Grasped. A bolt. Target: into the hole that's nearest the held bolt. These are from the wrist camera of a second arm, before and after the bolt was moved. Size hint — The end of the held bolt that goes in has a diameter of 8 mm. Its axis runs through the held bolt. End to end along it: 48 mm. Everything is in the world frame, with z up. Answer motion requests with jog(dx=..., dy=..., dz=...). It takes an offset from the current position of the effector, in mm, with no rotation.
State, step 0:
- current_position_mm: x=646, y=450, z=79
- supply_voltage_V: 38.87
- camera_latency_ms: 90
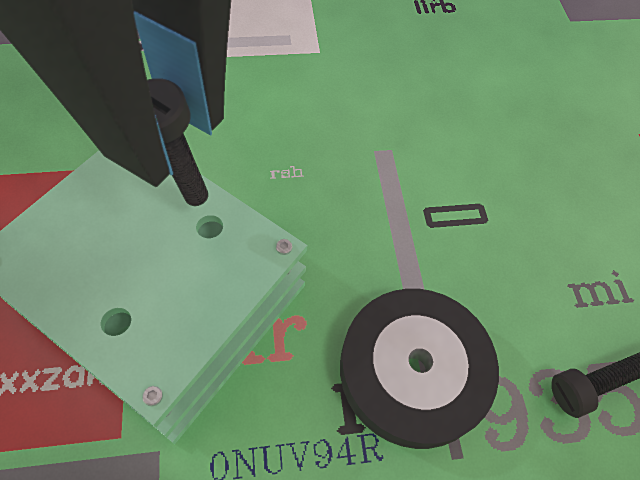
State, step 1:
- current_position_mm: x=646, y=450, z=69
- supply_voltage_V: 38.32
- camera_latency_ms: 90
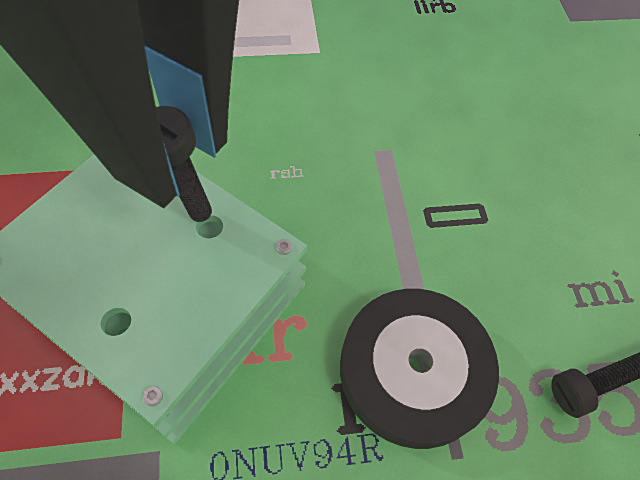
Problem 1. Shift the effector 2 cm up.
jog(dx=0, dy=0, dz=20)
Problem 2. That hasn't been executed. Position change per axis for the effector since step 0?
x=0, y=0, z=-10
